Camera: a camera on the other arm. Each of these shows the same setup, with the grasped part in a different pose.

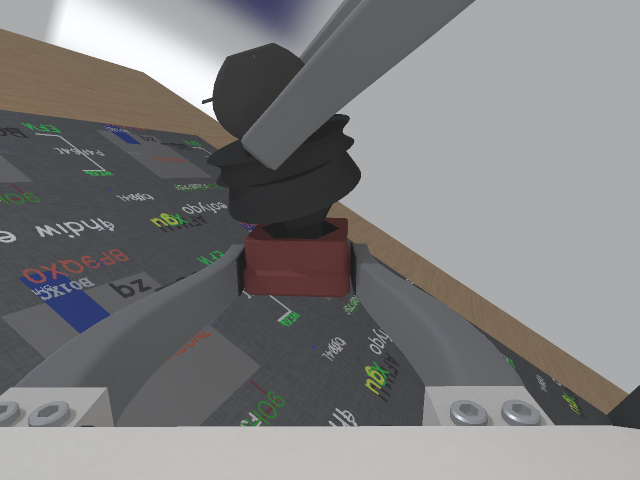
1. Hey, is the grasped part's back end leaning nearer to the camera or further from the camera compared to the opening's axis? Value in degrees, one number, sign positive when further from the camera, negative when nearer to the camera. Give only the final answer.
-17
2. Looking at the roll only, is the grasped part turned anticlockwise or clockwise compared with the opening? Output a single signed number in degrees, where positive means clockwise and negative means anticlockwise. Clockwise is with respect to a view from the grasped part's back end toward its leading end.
-14
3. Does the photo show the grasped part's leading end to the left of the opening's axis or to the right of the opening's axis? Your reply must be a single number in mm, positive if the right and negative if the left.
0.7

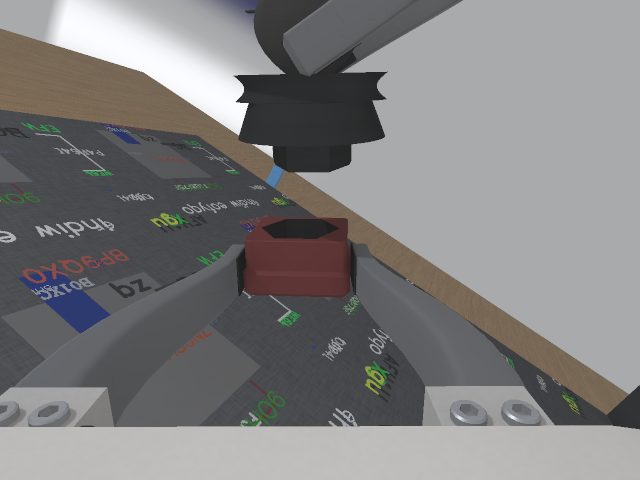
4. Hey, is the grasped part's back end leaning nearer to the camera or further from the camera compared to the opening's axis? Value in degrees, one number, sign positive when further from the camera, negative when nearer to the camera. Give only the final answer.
-5
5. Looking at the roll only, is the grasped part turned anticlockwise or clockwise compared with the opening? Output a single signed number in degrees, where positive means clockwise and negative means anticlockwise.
0
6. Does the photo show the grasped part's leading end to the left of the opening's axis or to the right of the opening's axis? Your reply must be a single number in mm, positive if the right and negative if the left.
5.6

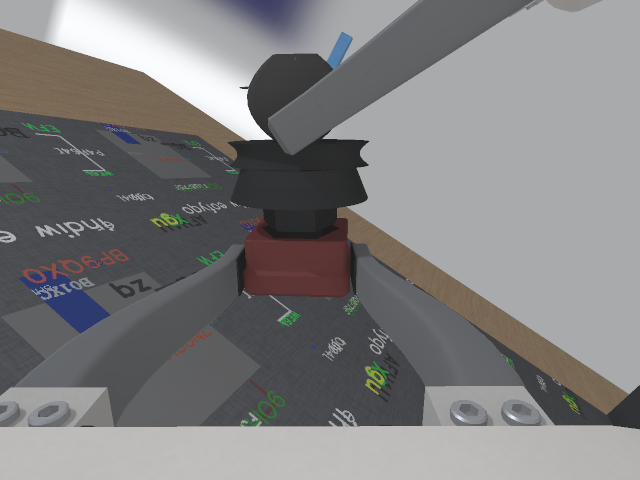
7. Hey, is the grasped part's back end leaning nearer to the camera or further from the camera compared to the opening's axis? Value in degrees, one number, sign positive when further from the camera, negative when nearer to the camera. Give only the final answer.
0
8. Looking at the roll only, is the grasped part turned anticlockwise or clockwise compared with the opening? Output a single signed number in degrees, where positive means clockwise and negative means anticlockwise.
0
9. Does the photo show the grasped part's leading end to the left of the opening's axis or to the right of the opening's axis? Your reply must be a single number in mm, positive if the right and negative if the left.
0.0

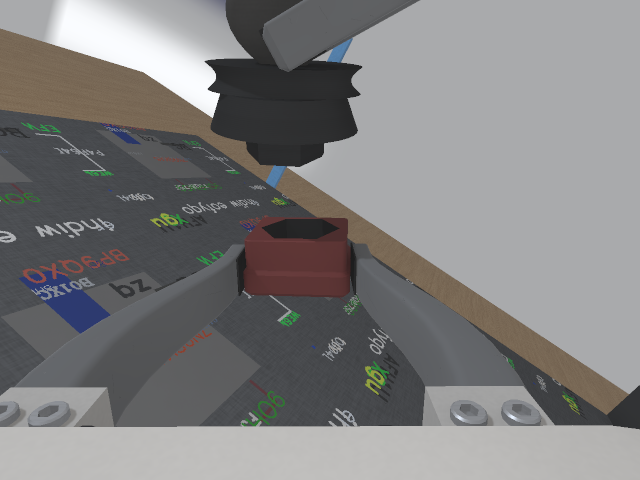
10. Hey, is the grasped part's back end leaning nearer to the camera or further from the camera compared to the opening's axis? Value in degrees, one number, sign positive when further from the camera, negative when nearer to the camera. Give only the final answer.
-13
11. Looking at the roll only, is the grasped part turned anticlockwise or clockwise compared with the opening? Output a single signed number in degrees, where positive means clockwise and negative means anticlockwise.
-1
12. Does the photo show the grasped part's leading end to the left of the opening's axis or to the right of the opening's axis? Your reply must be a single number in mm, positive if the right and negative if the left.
-5.3

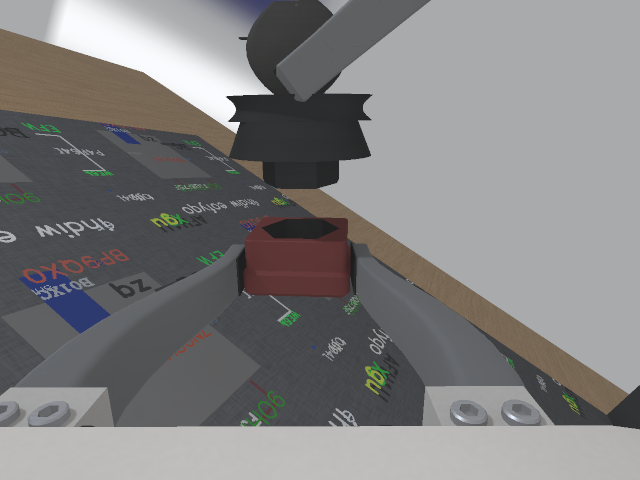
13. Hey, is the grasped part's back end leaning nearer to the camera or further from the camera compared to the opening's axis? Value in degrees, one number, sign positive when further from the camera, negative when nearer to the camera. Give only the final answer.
0
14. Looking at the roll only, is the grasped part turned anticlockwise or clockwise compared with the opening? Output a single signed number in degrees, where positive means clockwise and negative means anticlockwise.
0
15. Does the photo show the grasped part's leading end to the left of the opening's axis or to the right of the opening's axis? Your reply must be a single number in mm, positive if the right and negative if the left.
0.8

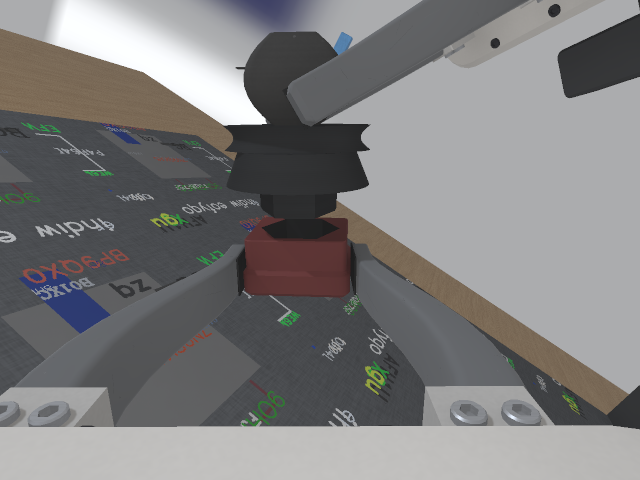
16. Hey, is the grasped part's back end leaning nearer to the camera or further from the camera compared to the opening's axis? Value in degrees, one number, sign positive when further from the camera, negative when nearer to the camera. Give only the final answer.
0
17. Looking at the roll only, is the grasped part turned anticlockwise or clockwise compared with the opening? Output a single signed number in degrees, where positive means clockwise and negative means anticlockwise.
-1
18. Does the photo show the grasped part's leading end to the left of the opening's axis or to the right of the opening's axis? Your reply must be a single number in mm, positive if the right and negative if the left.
-0.5

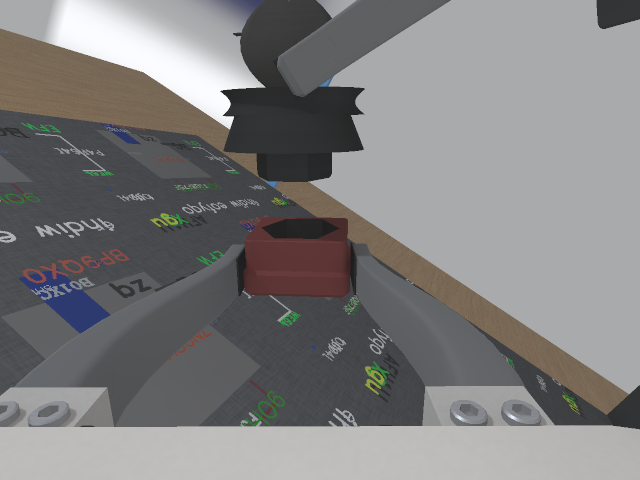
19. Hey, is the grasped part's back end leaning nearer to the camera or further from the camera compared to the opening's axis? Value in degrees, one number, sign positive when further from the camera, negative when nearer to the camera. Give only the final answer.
2
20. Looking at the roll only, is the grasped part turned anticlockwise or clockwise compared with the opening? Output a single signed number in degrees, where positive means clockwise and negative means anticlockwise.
2
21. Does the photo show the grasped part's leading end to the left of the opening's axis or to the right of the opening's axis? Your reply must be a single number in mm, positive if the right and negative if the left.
-1.9

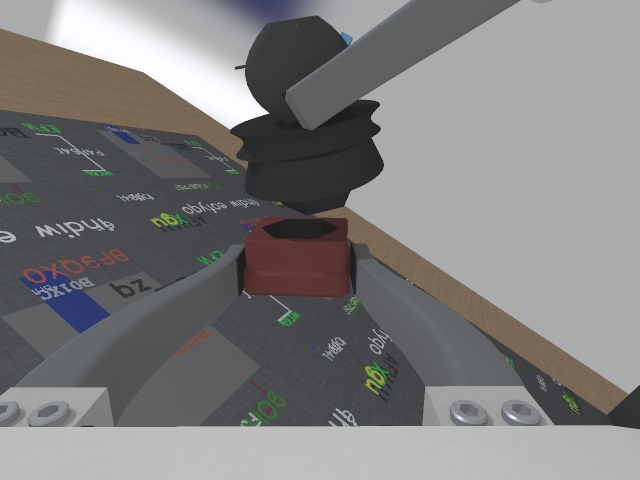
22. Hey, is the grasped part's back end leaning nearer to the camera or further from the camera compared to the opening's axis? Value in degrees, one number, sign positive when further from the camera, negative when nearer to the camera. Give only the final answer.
-16
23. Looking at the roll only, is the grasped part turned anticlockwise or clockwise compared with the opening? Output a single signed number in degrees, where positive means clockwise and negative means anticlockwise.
-18
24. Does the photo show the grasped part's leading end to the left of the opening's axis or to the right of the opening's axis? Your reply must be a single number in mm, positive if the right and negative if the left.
7.8
